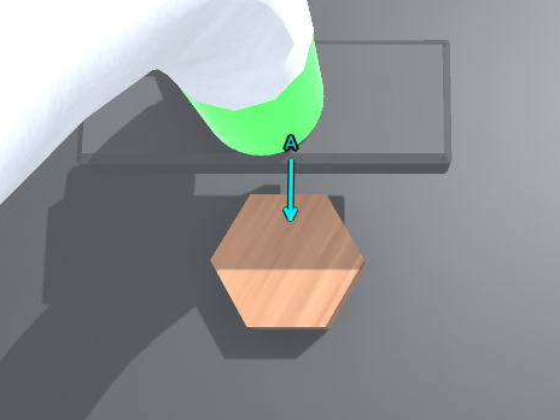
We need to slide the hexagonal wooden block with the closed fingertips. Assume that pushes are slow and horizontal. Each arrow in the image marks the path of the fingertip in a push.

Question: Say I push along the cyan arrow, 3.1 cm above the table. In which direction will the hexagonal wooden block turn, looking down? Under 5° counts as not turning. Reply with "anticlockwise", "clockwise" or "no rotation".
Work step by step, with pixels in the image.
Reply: The push goes from (291, 160) to (290, 219).
In the image, it goes mostly down.
The center of mass is at (291, 264).
The push's line passes through the center of mass.
Pushing down, through the center of mass, slides it with almost no turn.
Answer: no rotation
